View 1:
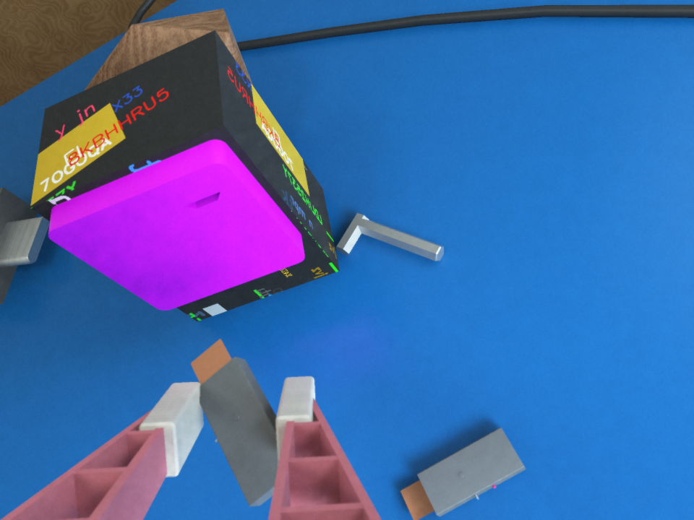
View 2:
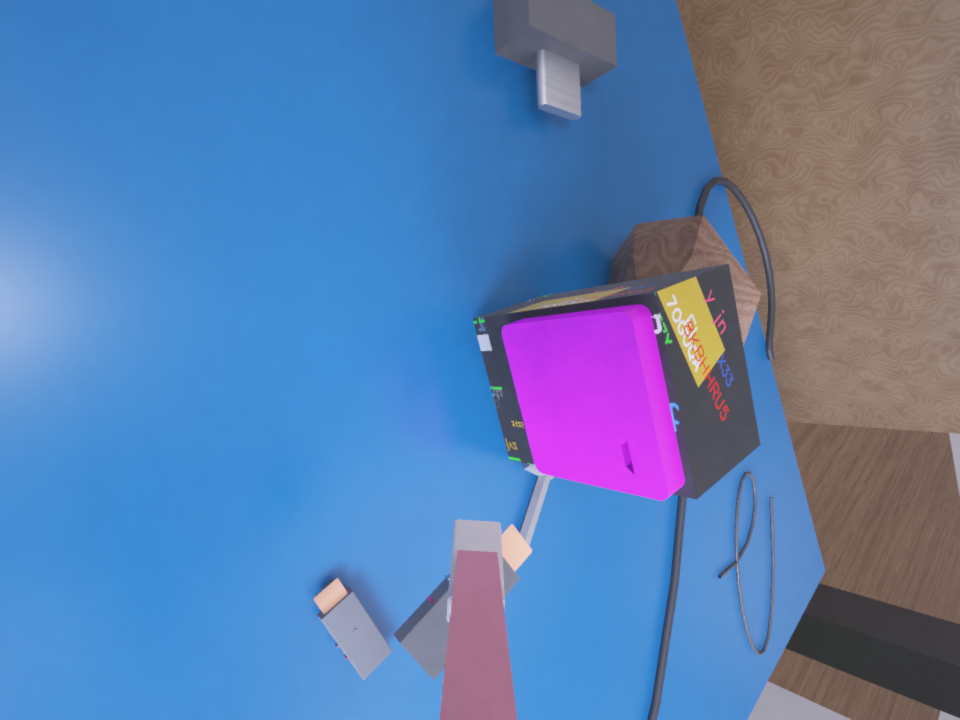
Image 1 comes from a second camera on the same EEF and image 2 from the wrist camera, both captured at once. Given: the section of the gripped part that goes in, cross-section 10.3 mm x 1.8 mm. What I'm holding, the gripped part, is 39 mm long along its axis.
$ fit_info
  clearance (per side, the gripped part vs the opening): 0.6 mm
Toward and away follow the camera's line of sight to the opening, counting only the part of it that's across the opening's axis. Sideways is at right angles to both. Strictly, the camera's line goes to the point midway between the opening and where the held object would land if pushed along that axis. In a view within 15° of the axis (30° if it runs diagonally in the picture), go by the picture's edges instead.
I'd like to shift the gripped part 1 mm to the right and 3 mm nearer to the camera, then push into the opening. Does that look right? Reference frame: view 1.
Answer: No. That move goes the wrong way. Tilt the gripped part's back end 20° to the left and 5° further from the camera, pivoting on its tip. Twist it 5° clockwise, as seen from its back end. Move the gripped part 1 mm to the right and 3 mm further from the camera. Then slide it straight in.
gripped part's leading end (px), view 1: (207, 351)
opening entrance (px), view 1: (204, 201)
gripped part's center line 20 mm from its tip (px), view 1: (241, 417)
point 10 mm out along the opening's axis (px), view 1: (205, 227)
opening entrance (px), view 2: (627, 456)
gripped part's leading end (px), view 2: (520, 536)
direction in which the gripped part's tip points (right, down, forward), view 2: [0.69, -0.61, 0.39]
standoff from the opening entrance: 51 mm
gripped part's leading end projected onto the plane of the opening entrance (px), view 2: (635, 458)
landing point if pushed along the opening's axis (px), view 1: (199, 196)
